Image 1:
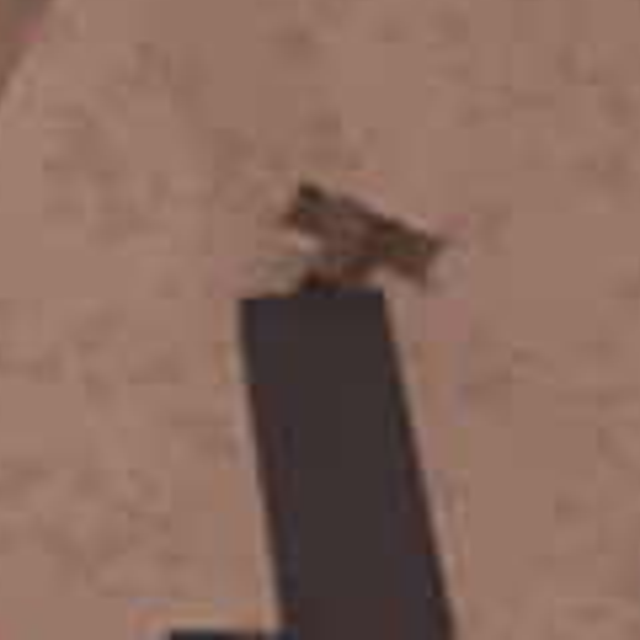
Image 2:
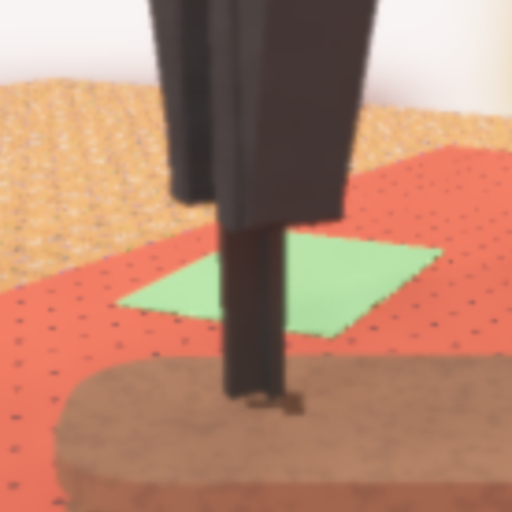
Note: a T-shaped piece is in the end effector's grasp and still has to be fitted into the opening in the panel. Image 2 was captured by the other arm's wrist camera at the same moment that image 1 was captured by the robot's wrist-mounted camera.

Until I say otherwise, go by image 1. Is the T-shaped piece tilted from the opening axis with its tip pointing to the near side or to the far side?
near side

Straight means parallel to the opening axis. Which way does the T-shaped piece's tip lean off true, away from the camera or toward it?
Toward

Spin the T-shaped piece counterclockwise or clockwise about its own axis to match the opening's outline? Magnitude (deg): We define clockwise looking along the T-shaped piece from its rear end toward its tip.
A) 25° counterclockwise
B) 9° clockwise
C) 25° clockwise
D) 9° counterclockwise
C

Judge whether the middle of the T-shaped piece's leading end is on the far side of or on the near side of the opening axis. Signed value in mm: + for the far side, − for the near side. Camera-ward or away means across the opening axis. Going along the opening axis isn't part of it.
3.4

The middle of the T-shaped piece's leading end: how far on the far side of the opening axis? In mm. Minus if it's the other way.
3.4

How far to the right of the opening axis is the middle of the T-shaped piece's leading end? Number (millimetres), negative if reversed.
-1.4
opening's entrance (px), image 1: (340, 275)
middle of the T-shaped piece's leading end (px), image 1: (309, 349)
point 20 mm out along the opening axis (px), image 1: (326, 518)
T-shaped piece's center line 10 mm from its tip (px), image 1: (332, 481)
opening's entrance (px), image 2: (275, 403)
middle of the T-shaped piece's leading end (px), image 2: (251, 390)
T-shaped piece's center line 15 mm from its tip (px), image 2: (249, 301)
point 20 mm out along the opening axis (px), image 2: (275, 274)
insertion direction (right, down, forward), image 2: [0.00, 0.87, 0.49]
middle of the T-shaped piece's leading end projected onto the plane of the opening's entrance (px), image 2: (251, 403)
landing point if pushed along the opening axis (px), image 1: (311, 325)

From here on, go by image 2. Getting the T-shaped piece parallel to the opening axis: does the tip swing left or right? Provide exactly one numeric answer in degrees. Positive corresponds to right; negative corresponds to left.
0

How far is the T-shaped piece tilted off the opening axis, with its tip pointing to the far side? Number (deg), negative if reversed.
10

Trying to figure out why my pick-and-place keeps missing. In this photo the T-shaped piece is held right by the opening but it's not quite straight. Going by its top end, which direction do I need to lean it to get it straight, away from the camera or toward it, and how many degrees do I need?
Away from the camera, 10°
